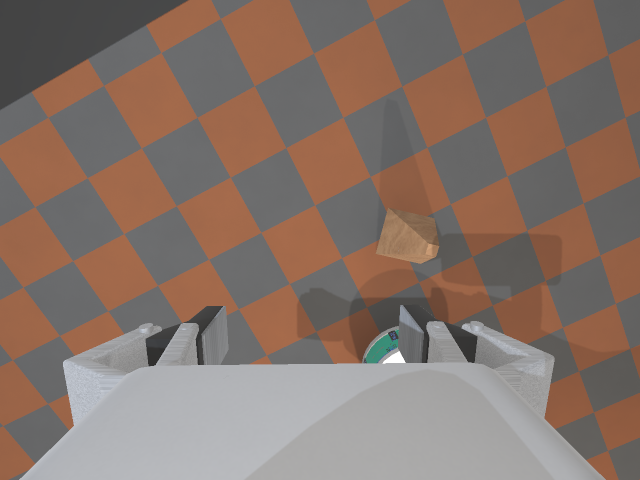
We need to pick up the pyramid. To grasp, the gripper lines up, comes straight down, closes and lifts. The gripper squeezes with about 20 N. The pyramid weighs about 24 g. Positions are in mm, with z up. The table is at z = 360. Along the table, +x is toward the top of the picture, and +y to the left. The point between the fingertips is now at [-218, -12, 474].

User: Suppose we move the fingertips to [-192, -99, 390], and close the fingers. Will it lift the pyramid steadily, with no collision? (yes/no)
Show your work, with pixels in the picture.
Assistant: Open fingertips: [374, 241] and [479, 241]
Their height above the table: 30 mm
Way in: clear.
The fingers overlap it by 27 mm from their tips.
Width at the pads: 26 mm
Once gripped, the pads press on it about 20° from head-on.
Weight: about 24 g
Center of mass: [411, 239], 1 mm horizontally from the middle of where it's gripped
The pads can hold that.
Answer: yes
